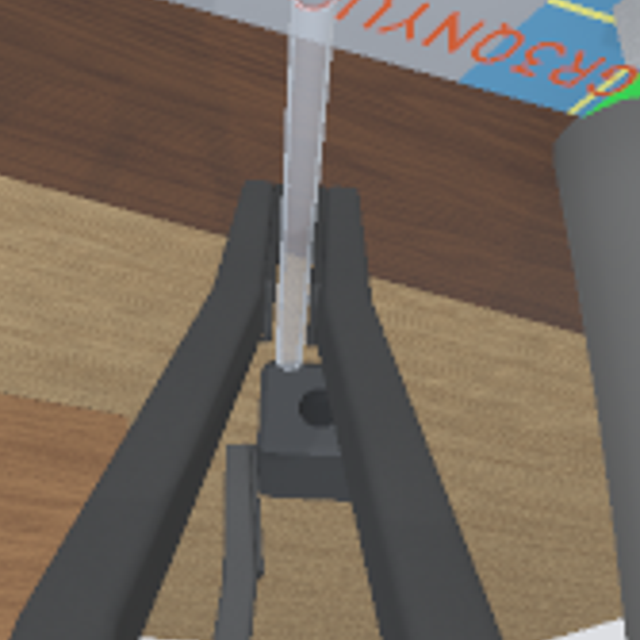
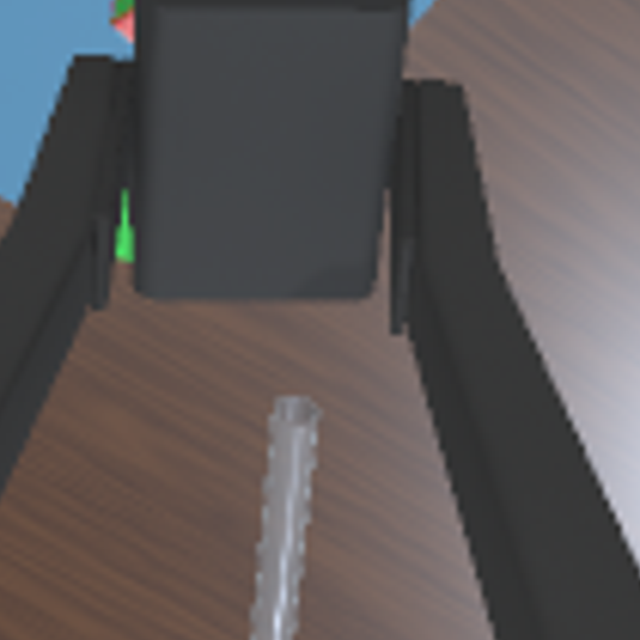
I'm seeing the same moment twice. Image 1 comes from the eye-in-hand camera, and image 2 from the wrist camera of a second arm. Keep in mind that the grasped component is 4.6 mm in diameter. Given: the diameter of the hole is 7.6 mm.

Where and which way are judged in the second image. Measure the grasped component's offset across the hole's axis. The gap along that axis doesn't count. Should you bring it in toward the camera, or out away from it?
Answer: In toward the camera
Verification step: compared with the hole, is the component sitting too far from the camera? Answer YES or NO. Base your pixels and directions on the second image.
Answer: YES
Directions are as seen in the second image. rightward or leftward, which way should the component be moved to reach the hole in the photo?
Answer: leftward
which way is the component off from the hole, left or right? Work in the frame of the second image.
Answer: right
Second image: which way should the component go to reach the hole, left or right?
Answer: left
